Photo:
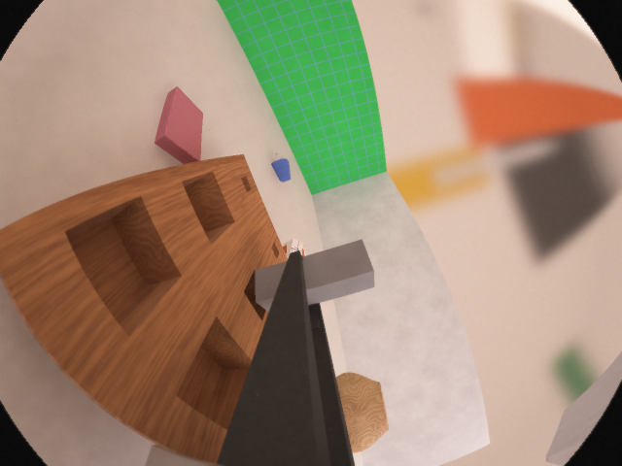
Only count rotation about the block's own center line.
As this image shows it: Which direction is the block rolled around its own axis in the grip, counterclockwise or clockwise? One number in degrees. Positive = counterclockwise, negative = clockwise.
26
